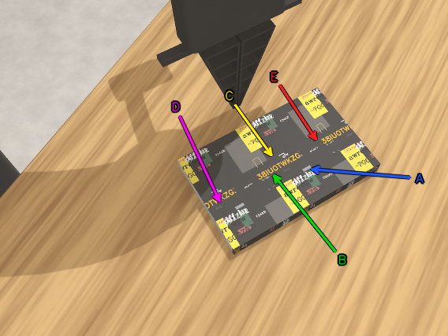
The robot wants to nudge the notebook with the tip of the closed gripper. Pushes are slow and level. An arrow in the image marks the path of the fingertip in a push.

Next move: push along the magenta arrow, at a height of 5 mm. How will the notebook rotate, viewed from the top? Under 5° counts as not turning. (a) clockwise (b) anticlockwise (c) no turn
b
